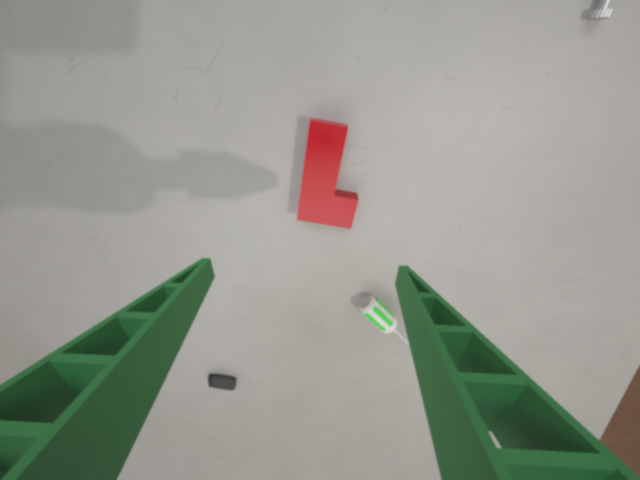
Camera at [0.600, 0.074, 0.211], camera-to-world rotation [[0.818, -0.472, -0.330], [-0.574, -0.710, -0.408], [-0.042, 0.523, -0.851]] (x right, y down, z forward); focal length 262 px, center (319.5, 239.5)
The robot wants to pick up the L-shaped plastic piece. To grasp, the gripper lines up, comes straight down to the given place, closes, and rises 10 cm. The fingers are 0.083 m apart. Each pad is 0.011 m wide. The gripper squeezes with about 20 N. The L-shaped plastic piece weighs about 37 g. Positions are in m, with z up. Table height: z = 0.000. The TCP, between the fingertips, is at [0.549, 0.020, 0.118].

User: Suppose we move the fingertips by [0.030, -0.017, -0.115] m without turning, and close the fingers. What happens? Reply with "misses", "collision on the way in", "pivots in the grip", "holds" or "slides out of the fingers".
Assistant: collision on the way in

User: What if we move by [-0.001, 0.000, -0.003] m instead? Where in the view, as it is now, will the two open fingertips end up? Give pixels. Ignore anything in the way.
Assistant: [213, 265] and [393, 272]

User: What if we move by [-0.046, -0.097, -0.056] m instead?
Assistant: [286, 327] and [385, 331]

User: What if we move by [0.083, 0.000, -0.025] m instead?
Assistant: [367, 148] and [565, 152]
